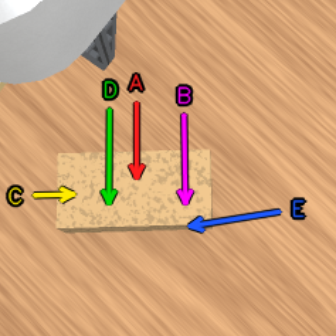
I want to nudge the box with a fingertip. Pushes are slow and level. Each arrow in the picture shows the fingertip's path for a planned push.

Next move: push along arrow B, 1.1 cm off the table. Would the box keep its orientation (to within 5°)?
No
